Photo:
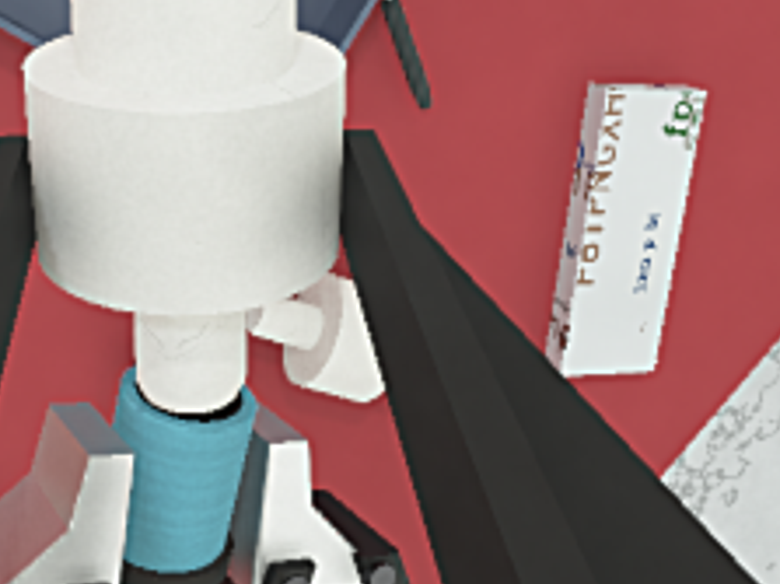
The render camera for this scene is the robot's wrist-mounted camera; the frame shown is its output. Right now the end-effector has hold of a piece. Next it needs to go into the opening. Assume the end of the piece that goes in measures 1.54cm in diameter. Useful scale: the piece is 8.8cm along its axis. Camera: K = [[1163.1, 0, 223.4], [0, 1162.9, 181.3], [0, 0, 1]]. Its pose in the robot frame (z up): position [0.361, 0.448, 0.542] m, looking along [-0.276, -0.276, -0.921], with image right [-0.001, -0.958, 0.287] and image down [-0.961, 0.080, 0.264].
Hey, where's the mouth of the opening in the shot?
[189, 391]
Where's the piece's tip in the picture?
[191, 386]
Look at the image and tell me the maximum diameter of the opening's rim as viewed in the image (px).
110
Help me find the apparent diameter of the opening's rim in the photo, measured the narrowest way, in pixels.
55
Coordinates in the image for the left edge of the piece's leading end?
[144, 383]
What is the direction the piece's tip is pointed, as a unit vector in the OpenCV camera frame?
[0.01, 0.92, 0.39]
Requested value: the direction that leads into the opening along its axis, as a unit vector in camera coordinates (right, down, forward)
[-0.19, 0.92, 0.33]
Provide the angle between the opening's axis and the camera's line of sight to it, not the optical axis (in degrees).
60
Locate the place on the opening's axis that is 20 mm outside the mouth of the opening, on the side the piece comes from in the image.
[215, 266]
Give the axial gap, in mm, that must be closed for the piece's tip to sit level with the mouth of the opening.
1.9 mm
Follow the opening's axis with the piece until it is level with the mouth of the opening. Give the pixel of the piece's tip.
[188, 397]
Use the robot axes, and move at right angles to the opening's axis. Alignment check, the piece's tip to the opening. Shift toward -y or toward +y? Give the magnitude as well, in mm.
0.5 mm -y
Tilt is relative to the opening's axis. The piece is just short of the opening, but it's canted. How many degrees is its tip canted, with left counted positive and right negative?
-11°
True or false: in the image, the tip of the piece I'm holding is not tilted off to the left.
True
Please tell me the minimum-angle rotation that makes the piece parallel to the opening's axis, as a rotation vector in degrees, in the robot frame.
[1, 0, -12]
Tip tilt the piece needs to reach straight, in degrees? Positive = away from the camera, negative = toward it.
-4°
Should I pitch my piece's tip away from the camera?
No.
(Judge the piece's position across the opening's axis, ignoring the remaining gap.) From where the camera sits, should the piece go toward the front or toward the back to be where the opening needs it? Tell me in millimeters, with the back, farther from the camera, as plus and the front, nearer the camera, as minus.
+1.6 mm
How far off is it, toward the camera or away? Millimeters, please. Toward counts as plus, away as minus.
+1.6 mm
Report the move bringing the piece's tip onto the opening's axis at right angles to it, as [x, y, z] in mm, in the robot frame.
[0.1, -0.5, -1.6]
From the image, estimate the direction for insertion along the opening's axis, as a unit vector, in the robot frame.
[-0.98, 0.17, -0.12]
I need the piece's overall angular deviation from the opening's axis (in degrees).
12
